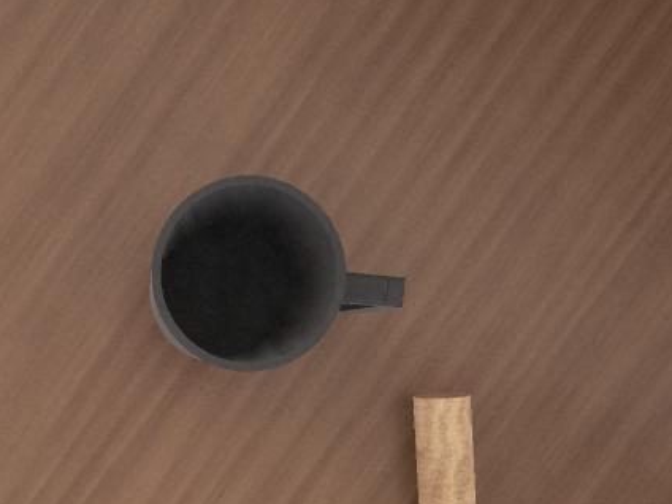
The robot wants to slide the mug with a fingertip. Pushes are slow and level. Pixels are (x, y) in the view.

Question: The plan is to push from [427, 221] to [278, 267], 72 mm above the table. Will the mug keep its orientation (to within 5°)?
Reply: Yes.
